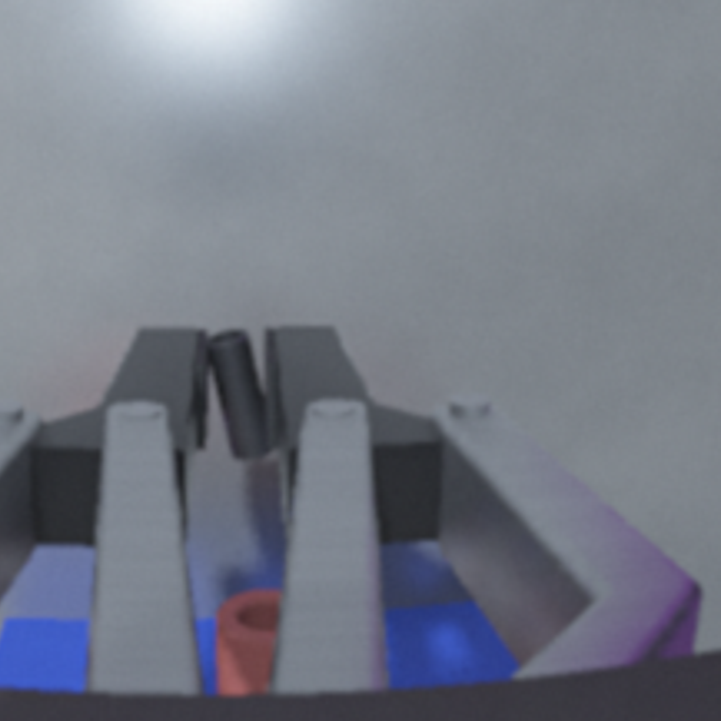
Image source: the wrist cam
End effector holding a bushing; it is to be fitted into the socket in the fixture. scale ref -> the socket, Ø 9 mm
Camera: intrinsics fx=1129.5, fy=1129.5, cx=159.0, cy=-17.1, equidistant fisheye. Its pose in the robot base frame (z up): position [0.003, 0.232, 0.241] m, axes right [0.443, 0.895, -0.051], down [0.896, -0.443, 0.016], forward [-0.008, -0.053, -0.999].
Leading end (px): (253, 450)
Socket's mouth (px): (267, 613)
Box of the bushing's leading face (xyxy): [231, 441, 275, 461]
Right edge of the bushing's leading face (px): (275, 446)
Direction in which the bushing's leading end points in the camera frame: [0.23, 0.97, 0.00]
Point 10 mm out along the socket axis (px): (266, 561)
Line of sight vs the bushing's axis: 66°

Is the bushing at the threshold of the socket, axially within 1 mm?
No
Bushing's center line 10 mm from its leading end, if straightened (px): (251, 389)
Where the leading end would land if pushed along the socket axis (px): (256, 614)

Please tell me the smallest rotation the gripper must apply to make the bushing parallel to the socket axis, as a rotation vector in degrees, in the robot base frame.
[0, 0, -11]

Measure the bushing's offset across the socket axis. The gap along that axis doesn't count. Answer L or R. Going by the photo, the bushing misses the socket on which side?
L

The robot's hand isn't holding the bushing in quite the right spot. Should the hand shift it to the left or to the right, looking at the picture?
It should shift it to the right.

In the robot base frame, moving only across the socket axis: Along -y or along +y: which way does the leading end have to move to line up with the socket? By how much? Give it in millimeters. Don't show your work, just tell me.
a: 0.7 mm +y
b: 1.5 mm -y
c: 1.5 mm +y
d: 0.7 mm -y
c

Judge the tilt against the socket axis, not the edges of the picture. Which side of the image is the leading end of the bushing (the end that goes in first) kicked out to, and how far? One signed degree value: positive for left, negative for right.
-11°

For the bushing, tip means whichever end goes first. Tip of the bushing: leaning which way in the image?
Right
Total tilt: 11°
